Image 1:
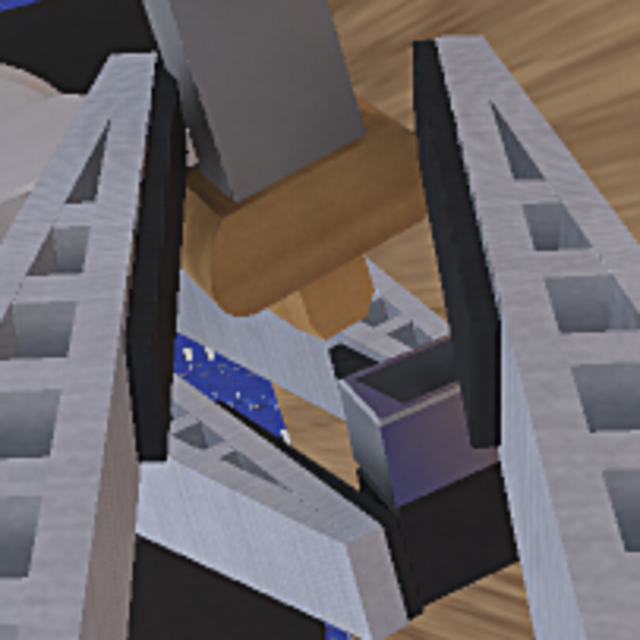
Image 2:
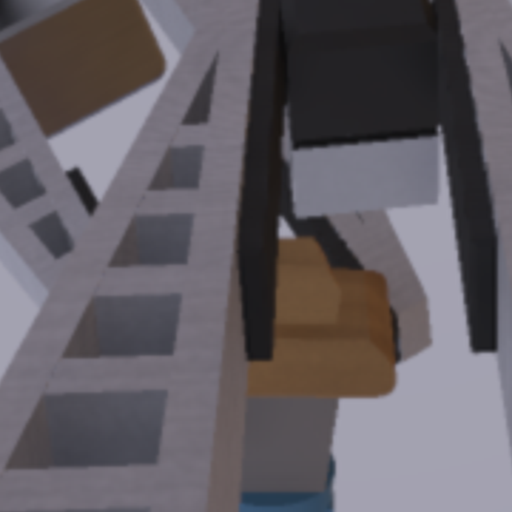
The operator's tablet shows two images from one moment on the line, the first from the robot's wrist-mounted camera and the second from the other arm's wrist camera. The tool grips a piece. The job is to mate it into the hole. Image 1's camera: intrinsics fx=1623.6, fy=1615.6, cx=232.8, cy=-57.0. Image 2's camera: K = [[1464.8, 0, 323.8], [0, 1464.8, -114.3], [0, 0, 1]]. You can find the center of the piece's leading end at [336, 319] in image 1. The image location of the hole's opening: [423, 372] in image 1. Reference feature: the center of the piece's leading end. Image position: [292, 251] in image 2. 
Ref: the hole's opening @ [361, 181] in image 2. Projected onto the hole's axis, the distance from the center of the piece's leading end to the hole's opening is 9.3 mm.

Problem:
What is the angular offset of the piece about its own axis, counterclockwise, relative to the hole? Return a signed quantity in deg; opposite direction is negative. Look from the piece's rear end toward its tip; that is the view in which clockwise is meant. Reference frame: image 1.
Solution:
3
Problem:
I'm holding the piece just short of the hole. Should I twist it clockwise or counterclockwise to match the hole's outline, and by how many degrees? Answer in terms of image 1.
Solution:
Clockwise, 3 degrees.
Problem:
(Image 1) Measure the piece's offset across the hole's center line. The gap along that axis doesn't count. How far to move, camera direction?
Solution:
2.5 mm away from the camera.
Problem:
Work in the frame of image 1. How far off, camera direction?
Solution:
2.5 mm too close to the camera.
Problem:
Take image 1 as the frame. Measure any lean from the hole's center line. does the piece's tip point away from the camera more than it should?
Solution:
yes
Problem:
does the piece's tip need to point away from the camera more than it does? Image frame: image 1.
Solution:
no
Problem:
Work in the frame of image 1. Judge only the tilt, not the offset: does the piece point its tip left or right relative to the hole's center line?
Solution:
right
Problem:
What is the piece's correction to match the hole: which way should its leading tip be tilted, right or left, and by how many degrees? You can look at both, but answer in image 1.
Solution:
Left, 5 degrees
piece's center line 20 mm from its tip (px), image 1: [283, 152]
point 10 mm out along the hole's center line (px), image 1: [407, 287]
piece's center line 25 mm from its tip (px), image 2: [277, 386]
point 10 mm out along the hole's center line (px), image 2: [362, 245]
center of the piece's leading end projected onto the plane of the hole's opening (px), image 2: [289, 190]
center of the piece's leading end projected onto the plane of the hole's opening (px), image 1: [352, 399]
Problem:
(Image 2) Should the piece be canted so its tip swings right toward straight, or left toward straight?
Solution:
Left
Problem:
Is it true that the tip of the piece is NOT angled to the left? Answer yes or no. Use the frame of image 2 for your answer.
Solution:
yes
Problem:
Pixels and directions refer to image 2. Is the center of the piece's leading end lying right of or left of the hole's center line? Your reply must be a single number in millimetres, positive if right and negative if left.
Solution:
-7.8
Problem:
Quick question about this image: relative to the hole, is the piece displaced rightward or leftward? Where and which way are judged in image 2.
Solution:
It's displaced leftward.
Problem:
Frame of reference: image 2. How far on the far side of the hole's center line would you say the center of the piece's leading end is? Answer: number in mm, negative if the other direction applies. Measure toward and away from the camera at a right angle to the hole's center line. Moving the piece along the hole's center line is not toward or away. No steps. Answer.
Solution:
-1.0
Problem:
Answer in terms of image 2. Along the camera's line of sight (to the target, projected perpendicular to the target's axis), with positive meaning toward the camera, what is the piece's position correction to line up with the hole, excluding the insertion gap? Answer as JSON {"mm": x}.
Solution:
{"mm": -1.0}
